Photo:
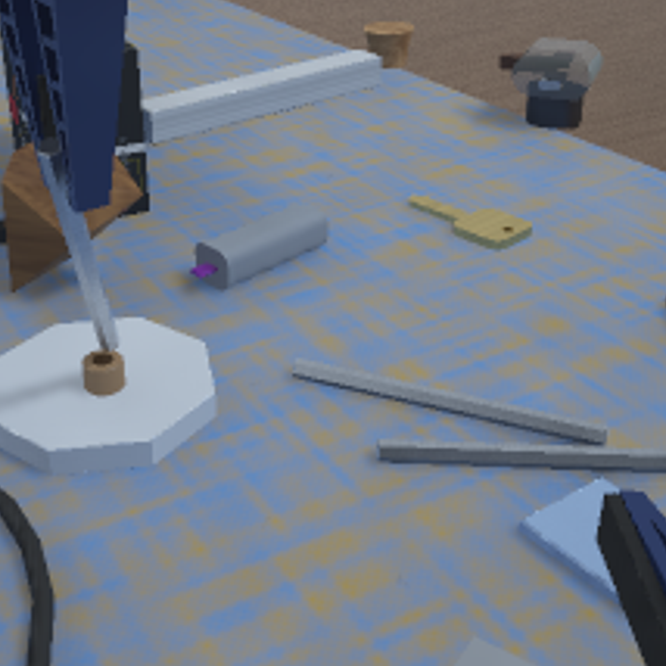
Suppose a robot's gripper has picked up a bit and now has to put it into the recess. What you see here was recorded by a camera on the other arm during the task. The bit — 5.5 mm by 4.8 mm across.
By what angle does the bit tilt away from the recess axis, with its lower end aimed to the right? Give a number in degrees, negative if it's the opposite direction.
6
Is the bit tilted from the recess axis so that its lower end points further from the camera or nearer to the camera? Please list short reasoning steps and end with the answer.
If it were straight, the bit would be seen about 59° from end-on
It's seen about 31° from end-on
Its top leans 59 - 31 = 28° nearer to the camera, so its lower end points further from the camera
Final answer: further
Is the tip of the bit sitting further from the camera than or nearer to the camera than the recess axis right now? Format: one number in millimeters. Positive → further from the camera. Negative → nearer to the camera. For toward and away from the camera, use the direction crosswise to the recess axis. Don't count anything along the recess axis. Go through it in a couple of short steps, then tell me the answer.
Lower end at (110, 343), recess at (102, 359)
Gap along the axis ≈ 3.8 mm
Pushed straight in, it lands at (111, 356)
Its miss has a component of 2.5 px further from the camera
Scale that way ≈ 2.05 px/mm
Offset = 2.5 / 2.05 = 1.2 mm
Final answer: 1.2
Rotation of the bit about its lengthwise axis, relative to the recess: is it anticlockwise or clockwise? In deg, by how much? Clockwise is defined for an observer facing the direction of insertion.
Unclear from this view: somewhere between 29 degrees clockwise and 35 degrees anticlockwise. I'd look again from closer, or from another side.
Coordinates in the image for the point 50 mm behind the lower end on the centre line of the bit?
(76, 232)
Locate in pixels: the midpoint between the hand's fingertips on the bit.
(76, 195)
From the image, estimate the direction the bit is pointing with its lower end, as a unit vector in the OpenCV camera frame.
[0.09, 0.61, 0.79]
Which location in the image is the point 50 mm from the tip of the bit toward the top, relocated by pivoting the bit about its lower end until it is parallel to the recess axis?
(93, 164)
